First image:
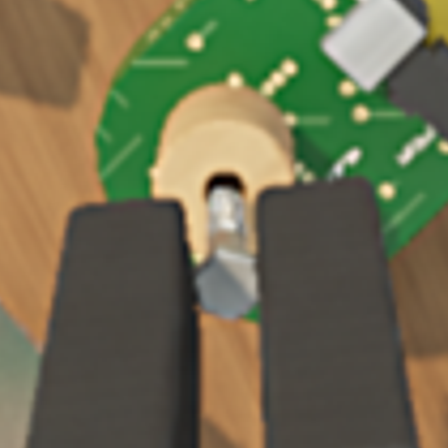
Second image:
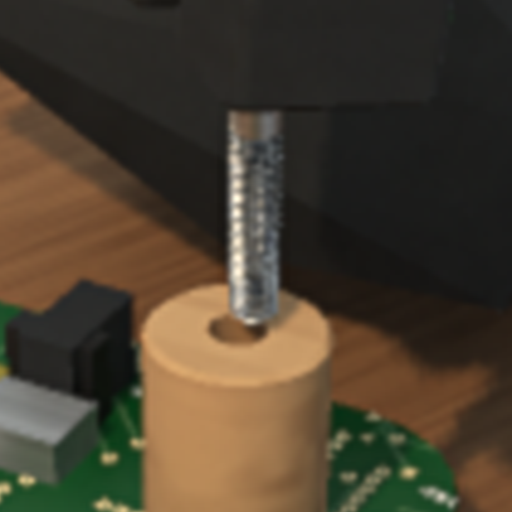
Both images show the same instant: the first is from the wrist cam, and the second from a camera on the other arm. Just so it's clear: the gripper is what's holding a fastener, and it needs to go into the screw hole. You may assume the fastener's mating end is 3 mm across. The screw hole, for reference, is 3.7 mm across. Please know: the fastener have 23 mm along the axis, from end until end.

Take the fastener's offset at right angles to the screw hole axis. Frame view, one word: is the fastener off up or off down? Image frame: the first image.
down
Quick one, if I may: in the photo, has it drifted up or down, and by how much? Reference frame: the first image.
Down, 1.0 mm
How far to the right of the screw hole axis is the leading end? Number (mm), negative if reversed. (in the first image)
0.0
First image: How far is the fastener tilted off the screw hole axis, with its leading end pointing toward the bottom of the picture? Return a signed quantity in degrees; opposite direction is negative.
0
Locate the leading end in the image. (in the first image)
[225, 206]
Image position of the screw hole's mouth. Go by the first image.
[224, 191]
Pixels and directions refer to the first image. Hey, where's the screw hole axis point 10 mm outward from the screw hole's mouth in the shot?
[222, 223]
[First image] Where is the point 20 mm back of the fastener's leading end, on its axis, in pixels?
[227, 276]
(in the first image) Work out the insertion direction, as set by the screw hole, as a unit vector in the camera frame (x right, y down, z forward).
[0.01, -0.23, 0.97]
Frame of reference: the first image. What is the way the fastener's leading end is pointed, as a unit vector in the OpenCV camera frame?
[-0.01, -0.23, 0.97]
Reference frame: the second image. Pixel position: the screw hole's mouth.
[238, 329]
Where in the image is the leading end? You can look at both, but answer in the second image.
[253, 311]
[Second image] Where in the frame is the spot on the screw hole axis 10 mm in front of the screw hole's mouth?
[239, 183]
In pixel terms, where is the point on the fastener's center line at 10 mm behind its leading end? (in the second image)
[255, 161]
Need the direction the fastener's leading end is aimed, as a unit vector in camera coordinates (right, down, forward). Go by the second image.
[-0.06, 0.79, 0.61]
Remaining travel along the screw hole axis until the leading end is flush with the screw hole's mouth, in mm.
1.1 mm
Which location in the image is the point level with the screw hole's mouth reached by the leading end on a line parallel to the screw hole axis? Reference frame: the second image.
[253, 327]
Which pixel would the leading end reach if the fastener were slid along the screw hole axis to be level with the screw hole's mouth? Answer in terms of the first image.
[225, 203]
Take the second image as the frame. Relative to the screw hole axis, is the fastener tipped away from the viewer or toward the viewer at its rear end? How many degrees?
Away, 1°
